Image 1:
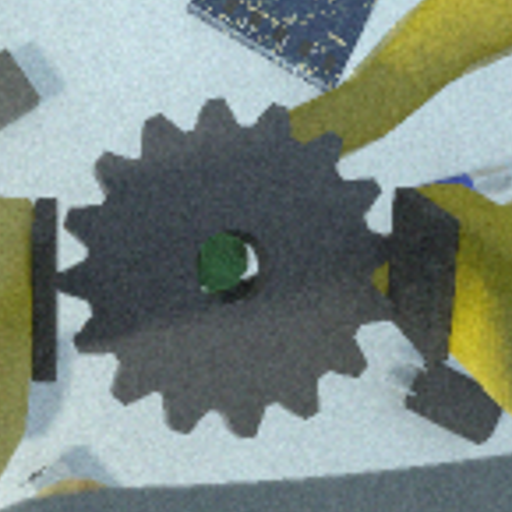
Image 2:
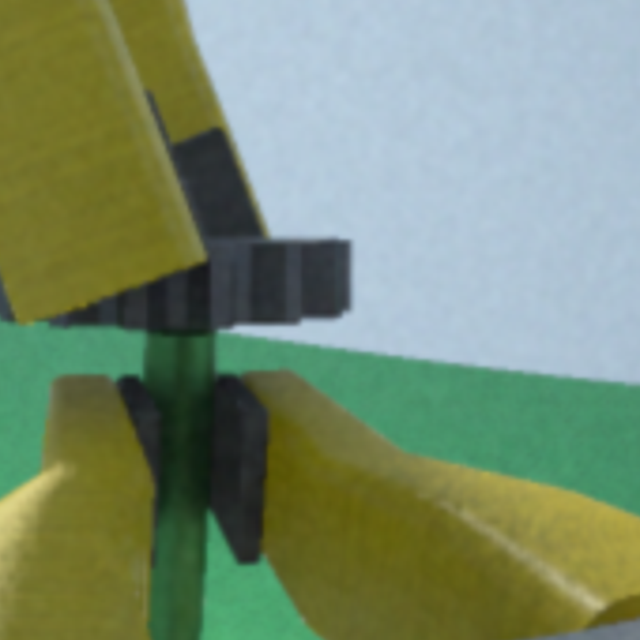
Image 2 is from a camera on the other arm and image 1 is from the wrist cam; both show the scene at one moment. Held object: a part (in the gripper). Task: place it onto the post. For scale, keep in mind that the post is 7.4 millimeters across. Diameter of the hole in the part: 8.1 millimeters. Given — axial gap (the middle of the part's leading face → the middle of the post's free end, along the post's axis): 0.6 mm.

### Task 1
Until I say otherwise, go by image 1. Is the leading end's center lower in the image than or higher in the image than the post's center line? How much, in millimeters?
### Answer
Lower, 1.5 mm

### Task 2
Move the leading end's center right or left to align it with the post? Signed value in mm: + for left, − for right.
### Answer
0.2

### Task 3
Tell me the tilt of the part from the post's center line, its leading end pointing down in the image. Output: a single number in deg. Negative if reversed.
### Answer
-1

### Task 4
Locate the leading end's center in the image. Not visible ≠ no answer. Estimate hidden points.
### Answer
(222, 269)

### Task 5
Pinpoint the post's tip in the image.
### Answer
(219, 257)

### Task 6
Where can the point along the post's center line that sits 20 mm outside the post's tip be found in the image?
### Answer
(250, 241)

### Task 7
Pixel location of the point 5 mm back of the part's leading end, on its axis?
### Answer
(229, 268)

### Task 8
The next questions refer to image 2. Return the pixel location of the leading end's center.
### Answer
(166, 312)

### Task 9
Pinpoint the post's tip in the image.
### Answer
(181, 318)

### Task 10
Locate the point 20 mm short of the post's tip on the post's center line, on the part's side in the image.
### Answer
(184, 123)

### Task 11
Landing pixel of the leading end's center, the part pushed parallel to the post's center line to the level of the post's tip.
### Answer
(166, 318)

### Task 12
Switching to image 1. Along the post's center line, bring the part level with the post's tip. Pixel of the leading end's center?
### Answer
(222, 270)

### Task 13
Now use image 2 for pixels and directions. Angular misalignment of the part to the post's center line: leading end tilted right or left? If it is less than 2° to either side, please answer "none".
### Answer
none
